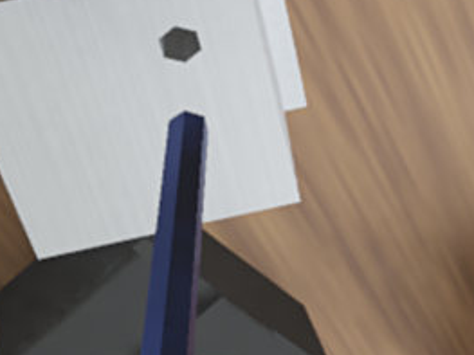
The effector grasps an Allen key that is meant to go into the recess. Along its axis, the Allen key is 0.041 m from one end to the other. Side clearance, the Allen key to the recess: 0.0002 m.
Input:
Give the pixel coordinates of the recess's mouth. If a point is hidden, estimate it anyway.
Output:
[180, 44]
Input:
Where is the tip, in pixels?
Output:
[188, 125]
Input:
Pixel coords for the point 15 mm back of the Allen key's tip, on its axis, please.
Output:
[177, 242]
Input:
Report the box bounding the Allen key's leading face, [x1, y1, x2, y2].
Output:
[169, 109, 208, 140]
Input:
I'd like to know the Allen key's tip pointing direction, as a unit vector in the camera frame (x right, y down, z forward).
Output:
[-0.08, -0.58, 0.81]
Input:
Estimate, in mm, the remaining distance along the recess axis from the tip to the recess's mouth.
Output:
10.5 mm
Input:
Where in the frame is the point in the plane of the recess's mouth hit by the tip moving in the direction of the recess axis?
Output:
[185, 60]
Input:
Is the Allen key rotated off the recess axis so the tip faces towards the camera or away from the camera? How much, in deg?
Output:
1° towards
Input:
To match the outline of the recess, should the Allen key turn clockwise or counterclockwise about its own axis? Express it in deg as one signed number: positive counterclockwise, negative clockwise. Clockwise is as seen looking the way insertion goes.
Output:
3
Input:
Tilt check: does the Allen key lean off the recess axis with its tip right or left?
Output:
Right
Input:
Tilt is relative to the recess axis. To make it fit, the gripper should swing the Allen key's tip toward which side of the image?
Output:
Left
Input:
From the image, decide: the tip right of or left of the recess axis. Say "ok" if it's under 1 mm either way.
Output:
ok
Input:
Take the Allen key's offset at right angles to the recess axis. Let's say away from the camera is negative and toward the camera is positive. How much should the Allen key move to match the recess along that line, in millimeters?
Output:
+1.8 mm
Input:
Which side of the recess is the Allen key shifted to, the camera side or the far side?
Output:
The far side, 1.8 mm.
